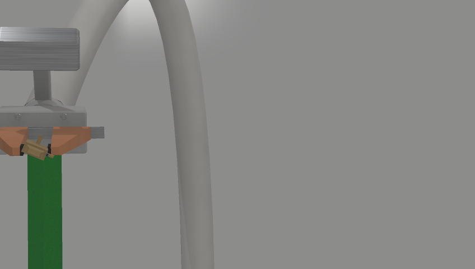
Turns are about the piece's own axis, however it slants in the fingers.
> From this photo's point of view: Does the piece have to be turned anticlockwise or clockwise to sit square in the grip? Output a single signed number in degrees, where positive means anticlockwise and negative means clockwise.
+24
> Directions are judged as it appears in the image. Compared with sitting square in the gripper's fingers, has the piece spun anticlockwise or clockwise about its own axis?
clockwise
